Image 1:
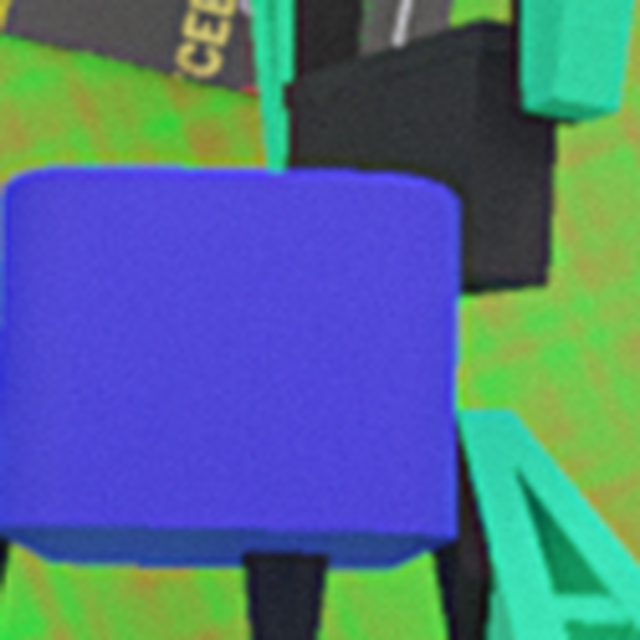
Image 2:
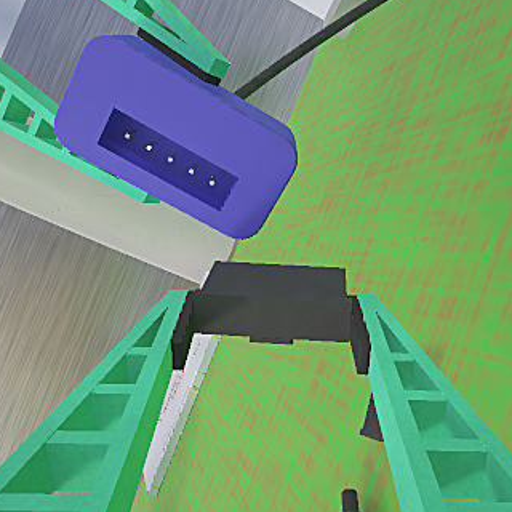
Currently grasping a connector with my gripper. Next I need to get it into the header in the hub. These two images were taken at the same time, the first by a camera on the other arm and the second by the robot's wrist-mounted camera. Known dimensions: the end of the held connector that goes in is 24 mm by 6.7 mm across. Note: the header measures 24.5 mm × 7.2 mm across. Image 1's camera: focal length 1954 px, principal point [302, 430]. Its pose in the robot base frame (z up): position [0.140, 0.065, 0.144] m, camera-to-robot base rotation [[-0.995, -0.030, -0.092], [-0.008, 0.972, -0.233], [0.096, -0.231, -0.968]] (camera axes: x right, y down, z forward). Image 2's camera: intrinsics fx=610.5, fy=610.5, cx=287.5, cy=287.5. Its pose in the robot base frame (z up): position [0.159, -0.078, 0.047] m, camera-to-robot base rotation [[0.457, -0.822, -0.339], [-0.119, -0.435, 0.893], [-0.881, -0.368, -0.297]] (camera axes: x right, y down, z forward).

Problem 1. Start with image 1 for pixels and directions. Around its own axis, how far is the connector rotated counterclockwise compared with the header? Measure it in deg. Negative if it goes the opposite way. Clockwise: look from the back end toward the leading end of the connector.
28.3

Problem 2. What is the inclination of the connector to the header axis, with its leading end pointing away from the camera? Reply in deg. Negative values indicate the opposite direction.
3.8

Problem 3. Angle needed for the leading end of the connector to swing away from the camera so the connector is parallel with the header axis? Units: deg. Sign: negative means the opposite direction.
-3.8

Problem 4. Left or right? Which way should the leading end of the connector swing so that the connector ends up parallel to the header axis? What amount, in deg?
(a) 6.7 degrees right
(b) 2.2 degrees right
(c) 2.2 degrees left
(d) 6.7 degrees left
b

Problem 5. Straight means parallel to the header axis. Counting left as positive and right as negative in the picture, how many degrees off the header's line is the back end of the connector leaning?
-2.2°

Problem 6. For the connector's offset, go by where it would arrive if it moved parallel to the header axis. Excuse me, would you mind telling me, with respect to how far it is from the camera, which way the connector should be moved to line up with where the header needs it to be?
Nearer the camera

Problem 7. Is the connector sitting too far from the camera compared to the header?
Yes
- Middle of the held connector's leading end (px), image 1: [405, 296]
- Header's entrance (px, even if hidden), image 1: [291, 261]
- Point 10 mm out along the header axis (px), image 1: [295, 83]
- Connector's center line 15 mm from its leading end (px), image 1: [416, 81]
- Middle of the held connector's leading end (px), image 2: [279, 280]
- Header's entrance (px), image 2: [168, 161]
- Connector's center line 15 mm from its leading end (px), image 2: [272, 314]
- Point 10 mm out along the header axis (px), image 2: [158, 173]
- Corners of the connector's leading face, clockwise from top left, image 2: [215, 260], [345, 267], [342, 300], [216, 293]
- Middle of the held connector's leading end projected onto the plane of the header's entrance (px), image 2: [279, 273]
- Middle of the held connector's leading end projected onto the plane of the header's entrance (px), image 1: [404, 345]
